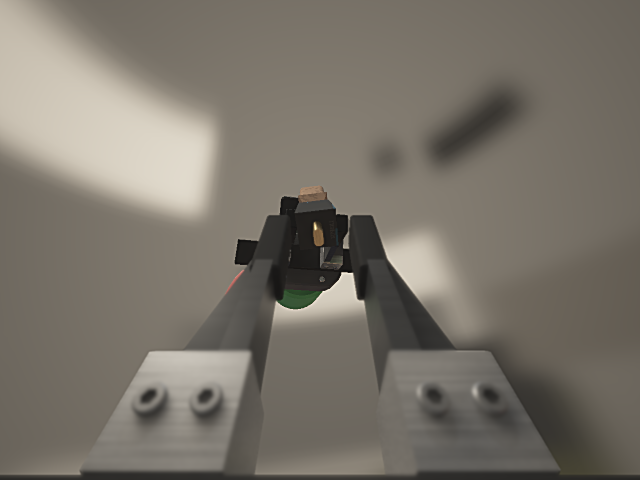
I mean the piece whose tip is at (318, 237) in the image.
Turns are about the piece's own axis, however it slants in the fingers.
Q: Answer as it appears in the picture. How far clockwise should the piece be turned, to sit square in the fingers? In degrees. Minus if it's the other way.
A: +14

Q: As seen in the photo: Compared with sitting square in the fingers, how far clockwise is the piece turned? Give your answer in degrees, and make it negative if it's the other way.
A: -14

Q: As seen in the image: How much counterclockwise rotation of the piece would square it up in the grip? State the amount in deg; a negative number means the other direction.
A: -14

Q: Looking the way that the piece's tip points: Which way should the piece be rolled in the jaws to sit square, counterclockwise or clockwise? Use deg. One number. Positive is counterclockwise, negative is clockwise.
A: +14
